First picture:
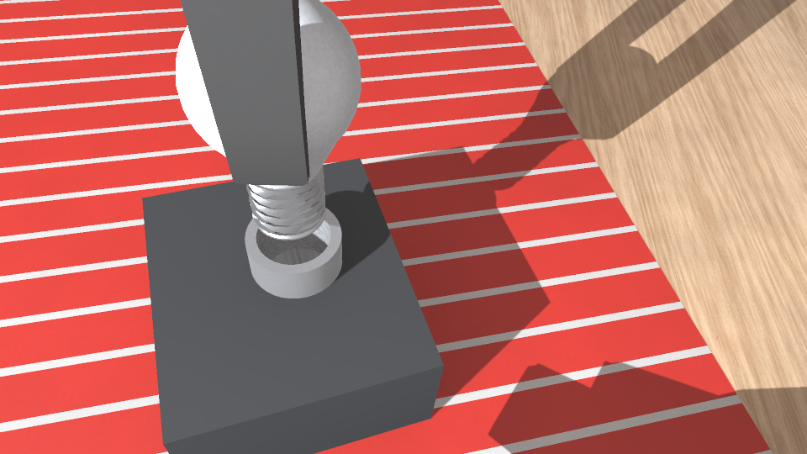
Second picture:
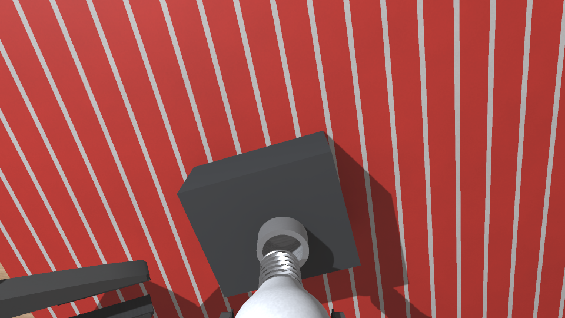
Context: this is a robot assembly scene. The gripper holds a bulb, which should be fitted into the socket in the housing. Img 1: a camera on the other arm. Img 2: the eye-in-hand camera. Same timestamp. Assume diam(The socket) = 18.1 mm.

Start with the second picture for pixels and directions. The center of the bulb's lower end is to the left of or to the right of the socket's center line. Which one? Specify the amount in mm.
left, 1.3 mm
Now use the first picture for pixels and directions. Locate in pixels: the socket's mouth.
(293, 234)
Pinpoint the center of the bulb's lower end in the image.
(290, 214)
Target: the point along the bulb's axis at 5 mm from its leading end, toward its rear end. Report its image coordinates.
(288, 199)
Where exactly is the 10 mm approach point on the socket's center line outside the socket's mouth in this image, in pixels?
(290, 207)
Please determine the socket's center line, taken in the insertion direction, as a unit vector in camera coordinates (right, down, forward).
[-0.06, 0.64, 0.77]
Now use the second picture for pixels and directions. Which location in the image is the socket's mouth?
(282, 251)
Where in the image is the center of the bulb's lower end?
(279, 265)
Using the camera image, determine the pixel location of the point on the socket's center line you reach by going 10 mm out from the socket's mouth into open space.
(282, 266)
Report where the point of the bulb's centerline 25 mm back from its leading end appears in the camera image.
(281, 311)
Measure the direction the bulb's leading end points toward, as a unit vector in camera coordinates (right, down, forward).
[-0.03, -0.35, 0.94]
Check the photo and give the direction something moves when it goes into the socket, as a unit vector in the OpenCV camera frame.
[0.00, -0.36, 0.93]
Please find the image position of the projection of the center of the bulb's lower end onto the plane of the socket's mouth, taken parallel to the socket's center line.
(279, 251)
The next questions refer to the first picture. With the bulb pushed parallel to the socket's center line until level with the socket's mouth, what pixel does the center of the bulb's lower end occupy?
(293, 239)
